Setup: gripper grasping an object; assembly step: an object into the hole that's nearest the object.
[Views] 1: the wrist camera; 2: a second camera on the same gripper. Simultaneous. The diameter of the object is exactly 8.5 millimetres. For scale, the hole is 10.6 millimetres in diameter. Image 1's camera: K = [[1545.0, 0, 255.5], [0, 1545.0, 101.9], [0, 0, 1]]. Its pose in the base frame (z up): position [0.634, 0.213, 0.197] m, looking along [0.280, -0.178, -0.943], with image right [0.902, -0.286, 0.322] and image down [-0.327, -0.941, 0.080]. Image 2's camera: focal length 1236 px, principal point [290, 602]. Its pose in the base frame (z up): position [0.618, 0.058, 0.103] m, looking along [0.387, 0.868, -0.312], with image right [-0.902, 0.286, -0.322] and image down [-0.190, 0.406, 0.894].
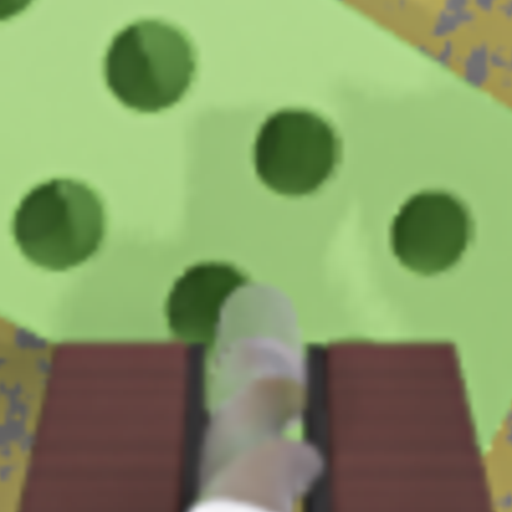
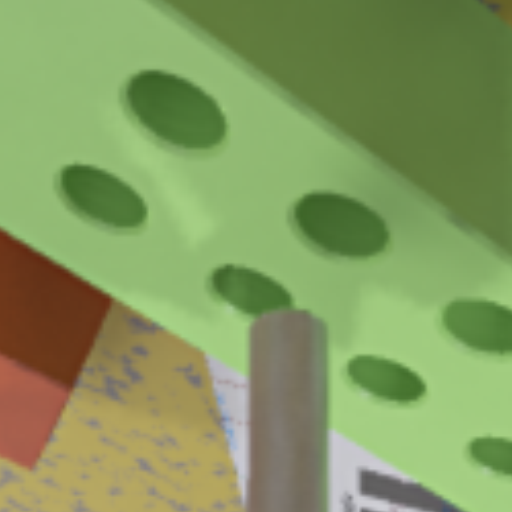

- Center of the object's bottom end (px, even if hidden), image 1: [258, 320]
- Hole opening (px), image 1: [211, 307]
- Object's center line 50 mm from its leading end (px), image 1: [259, 416]
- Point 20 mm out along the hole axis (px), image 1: [267, 346]
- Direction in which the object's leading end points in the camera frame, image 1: [0.00, -0.01, 1.00]
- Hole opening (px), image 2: [339, 230]
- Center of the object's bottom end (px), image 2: [288, 323]
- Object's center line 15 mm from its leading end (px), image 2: [288, 457]
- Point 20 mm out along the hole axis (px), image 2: [279, 388]
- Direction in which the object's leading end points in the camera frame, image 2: [0.00, -0.97, 0.26]
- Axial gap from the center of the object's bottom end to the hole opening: 12 mm
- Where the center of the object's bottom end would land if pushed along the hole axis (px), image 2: [324, 231]
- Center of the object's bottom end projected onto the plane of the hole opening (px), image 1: [225, 298]

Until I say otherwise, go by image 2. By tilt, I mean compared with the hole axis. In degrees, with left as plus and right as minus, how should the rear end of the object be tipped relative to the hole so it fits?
+19°

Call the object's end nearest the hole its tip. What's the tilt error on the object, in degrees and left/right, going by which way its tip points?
19° left

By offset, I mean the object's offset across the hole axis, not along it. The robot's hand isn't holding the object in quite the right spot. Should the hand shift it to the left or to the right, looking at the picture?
It should shift it to the right.

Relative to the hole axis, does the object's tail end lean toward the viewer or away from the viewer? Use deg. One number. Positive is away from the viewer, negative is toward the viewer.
+1

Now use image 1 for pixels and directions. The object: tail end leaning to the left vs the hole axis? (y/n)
Yes

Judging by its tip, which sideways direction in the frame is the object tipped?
Right
